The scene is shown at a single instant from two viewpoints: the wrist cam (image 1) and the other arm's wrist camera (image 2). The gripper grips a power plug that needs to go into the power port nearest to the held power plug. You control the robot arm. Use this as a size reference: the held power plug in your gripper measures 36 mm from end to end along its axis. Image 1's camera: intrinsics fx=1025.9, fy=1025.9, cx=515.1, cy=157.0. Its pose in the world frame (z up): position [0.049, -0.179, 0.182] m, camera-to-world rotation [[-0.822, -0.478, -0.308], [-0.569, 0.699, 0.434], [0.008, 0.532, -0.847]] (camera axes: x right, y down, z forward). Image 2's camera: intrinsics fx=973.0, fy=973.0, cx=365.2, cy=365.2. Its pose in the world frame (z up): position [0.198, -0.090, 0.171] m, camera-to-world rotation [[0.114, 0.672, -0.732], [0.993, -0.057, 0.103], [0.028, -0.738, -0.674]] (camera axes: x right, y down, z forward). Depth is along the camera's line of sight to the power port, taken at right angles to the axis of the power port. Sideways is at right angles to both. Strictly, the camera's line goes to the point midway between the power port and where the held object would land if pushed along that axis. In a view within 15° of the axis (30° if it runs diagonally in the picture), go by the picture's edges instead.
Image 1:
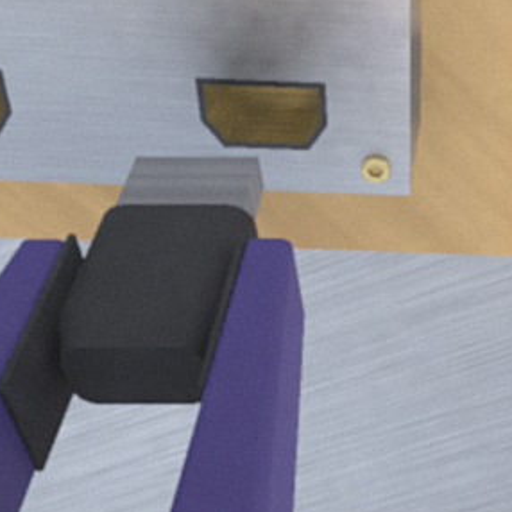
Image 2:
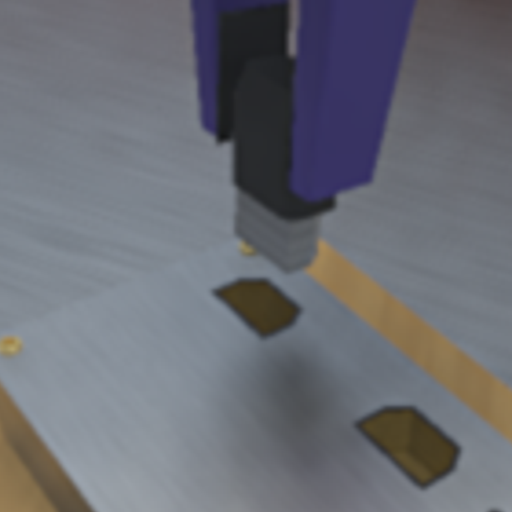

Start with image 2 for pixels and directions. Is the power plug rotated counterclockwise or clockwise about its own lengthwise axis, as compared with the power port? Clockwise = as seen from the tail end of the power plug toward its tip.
Counterclockwise

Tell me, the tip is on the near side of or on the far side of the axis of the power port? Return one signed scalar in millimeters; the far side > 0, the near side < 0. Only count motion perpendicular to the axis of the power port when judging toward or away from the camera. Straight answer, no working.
-3.7

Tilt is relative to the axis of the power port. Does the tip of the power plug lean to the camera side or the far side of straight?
It leans to the camera side, by 4°.

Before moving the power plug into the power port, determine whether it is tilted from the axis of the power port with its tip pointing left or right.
Left
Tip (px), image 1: (203, 180)
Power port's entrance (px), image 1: (263, 115)
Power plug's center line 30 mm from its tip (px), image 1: (150, 338)
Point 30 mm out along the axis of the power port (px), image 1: (218, 226)
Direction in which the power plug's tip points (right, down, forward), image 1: [-0.01, -0.63, 0.78]
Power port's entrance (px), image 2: (260, 303)
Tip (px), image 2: (279, 248)
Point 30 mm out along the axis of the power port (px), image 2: (253, 181)
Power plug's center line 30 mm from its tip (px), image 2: (289, 105)
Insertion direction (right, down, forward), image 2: [-0.03, 0.74, 0.67]
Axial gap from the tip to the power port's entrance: 16.7 mm
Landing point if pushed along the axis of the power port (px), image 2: (282, 314)
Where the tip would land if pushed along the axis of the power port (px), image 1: (230, 123)

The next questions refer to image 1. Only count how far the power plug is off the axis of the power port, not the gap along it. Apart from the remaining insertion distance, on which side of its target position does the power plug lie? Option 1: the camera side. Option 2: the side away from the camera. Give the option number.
2

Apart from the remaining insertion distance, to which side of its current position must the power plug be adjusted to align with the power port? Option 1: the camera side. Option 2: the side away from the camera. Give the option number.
1

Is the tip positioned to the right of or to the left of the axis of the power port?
Left

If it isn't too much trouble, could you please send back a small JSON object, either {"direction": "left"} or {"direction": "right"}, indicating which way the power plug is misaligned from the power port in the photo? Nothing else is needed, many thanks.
{"direction": "left"}
